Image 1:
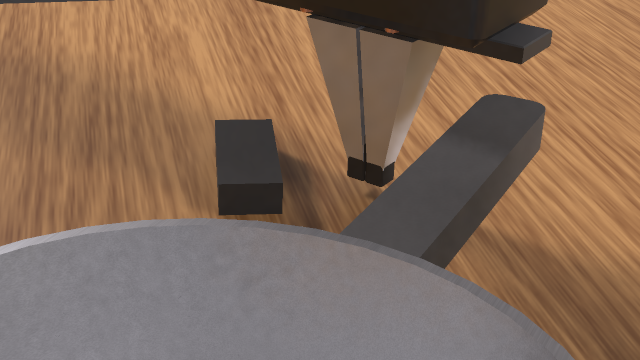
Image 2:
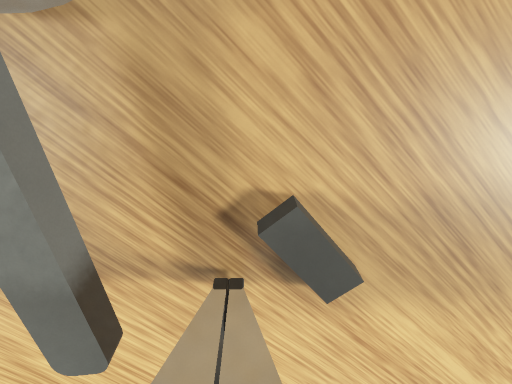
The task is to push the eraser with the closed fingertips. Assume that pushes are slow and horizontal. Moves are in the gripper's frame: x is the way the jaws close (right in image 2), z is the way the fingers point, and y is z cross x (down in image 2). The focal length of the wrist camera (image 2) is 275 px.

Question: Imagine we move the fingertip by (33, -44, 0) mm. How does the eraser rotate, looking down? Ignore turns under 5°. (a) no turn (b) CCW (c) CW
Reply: c
